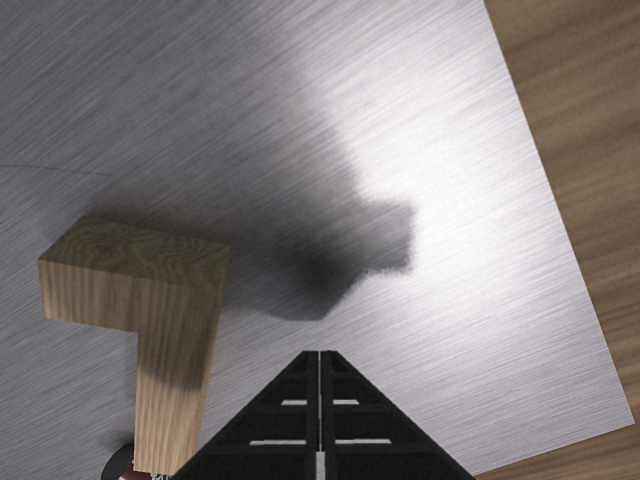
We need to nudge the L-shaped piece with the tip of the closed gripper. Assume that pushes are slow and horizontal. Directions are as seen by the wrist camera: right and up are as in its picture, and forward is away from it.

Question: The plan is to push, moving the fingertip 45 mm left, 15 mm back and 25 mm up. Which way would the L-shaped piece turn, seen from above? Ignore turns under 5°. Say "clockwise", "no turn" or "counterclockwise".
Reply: counterclockwise

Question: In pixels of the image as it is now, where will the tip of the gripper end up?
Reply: [150, 282]

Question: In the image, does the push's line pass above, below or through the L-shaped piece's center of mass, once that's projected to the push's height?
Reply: Above it

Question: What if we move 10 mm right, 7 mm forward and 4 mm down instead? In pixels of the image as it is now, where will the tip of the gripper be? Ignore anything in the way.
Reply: [352, 363]

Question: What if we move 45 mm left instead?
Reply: [171, 358]
